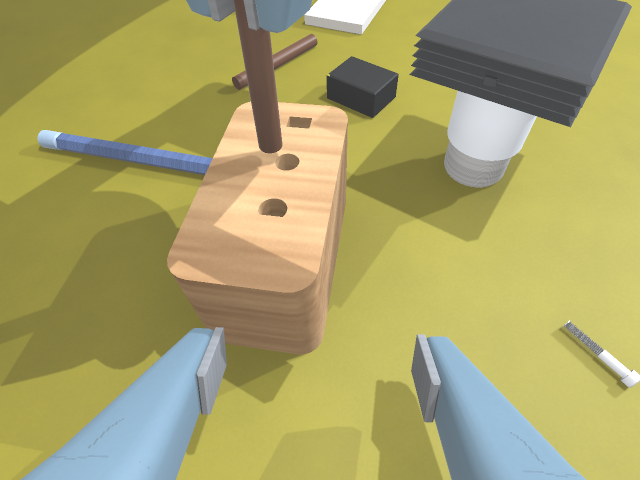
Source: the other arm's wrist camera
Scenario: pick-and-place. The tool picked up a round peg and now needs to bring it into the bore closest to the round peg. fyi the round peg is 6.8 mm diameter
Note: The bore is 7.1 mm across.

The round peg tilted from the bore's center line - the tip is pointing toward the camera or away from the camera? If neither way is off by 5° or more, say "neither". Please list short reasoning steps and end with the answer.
If it were straight, the round peg would be seen about 50° from end-on
It's seen about 48° from end-on
Its tail end leans 50 - 48 = 2° toward the camera, so its tip points away from the camera
Answer: neither

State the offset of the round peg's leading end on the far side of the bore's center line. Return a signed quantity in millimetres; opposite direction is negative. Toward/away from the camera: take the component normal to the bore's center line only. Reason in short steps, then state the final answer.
Tip at [270, 145], bore at [287, 161]
Gap along the axis ≈ 4.3 mm
Pushed straight in, it lands at [272, 156]
Its miss has a component of 7.4 px away from the camera
Scale that way ≈ 2.32 px/mm
Offset = 7.4 / 2.32 = 3.2 mm
Answer: +3.2

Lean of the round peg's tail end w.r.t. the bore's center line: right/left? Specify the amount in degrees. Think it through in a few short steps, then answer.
Tip at [270, 145]
30 mm back along its center line: [256, 45]
If it were straight, that would be at [253, 43]
The difference has a component of 2.7 px right
At about 4.39 px/mm, that's 2.7 / 4.39 = 0.6 mm
Its tail end leans asin(0.6 / 30) = 1° that way, so its tip points left
Answer: right, 1°

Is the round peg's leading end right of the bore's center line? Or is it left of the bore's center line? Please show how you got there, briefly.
Tip at [270, 145], bore at [287, 161]
Gap along the axis ≈ 4.3 mm
Pushed straight in, it lands at [272, 156]
Its miss has a component of 13.6 px left
Scale that way ≈ 3.4 px/mm
Offset = 13.6 / 3.4 = 4.0 mm
Answer: left
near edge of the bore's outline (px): [288, 170]
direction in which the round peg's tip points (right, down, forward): [0.00, 0.58, 0.81]
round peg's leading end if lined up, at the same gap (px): [285, 150]
